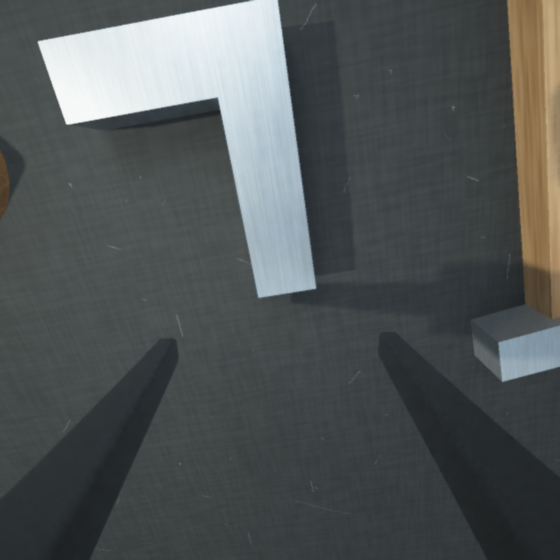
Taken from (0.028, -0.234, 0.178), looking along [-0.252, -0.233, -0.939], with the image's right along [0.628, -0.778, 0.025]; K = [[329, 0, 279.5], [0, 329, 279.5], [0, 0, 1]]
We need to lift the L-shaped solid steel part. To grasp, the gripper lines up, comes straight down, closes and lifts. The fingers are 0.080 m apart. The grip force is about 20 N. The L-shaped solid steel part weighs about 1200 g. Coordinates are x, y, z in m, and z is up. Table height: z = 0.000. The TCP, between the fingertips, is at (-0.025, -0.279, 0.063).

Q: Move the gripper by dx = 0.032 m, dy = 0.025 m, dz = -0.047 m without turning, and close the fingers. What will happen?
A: It swings in the fingers, since they grip too far from its center of mass.
